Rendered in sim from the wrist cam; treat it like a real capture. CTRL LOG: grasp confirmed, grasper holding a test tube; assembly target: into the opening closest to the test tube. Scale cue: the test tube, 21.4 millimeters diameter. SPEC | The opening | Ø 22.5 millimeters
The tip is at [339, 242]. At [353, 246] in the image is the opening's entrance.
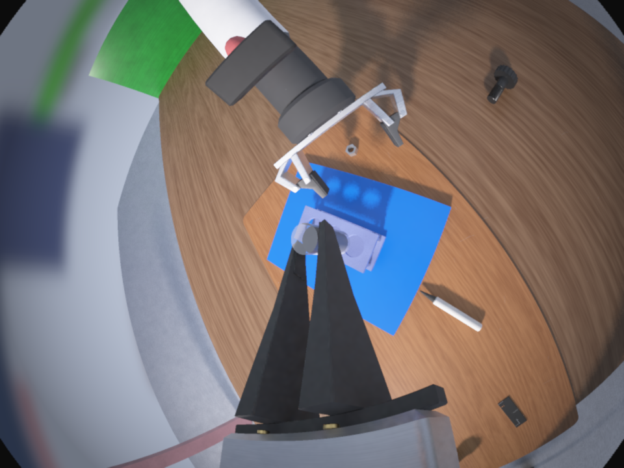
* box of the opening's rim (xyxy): [343, 234, 364, 257]
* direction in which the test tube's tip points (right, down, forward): [0.52, 0.07, 0.85]
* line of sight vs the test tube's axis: 25 degrees

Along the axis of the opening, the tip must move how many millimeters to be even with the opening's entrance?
Hard to tell from this far: roughly 24 to 48 mm. A closer look would settle it.
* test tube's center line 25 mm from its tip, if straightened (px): [325, 241]
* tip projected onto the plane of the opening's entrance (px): [352, 243]
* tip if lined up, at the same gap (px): [340, 245]

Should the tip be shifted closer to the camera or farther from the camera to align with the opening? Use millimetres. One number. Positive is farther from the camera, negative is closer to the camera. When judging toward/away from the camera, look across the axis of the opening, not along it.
-1.4

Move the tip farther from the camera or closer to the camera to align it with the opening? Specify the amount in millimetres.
1.4 mm closer

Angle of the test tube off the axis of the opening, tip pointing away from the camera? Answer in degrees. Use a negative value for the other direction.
1
